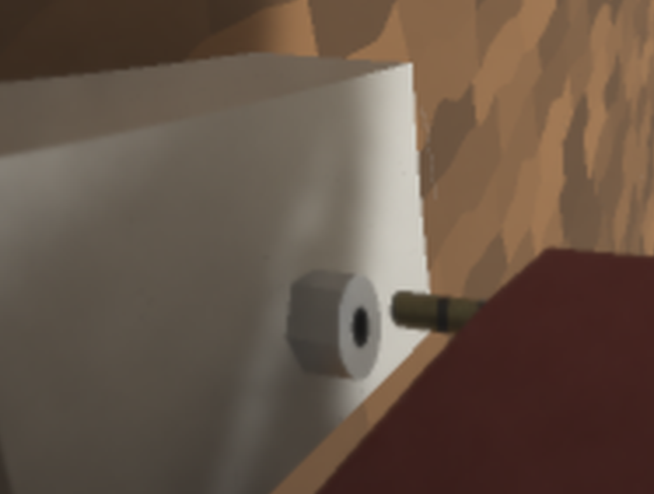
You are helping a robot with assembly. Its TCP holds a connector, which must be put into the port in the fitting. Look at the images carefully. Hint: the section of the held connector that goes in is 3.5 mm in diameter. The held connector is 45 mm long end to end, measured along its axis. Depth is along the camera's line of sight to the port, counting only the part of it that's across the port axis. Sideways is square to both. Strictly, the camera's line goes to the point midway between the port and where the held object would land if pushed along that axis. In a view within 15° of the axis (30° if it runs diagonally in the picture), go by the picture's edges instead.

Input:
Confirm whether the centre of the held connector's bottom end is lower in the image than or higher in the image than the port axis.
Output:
higher

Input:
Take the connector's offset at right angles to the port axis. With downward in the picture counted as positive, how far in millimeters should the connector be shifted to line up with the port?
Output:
+2.1 mm

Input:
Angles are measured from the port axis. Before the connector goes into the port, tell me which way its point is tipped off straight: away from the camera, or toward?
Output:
Toward

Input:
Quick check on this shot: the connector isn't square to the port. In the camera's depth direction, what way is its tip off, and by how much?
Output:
Toward the camera, 11°
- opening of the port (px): x=360, y=327
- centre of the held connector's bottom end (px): x=393, y=307
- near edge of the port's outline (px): x=351, y=326
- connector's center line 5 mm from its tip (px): x=448, y=315
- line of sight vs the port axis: 67°
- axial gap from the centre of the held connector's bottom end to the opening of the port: 2.6 mm
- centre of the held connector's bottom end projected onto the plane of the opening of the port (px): x=366, y=304
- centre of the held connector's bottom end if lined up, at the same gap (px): x=386, y=330
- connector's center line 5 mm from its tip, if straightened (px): x=445, y=312
